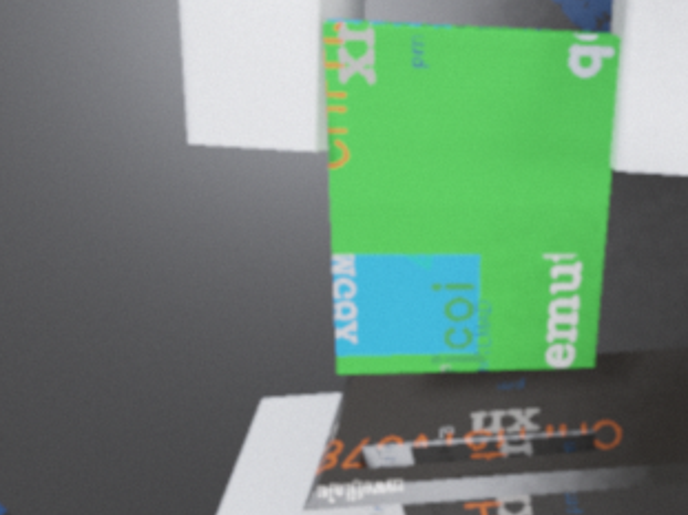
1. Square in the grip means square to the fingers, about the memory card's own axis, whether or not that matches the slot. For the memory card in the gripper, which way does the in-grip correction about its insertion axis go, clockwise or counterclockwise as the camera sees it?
clockwise

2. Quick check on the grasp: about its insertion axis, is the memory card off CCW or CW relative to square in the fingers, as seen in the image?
CCW

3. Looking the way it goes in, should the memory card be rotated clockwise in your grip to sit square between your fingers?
Yes

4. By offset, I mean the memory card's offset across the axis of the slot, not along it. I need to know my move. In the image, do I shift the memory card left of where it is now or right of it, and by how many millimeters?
Left of it, 0.7 mm

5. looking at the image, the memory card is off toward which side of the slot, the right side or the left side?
the right side

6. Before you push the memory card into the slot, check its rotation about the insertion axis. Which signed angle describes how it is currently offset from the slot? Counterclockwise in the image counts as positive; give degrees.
+8°

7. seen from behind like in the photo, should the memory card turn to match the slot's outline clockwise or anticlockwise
clockwise

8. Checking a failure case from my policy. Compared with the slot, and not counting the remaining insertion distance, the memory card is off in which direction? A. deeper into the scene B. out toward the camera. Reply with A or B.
B

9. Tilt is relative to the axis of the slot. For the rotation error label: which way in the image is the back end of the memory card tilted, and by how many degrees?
Right, 10°

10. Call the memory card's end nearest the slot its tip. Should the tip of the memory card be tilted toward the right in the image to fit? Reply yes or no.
yes

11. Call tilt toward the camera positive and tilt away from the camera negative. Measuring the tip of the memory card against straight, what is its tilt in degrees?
+7°

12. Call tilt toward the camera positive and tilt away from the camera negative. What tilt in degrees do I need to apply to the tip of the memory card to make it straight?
-7°
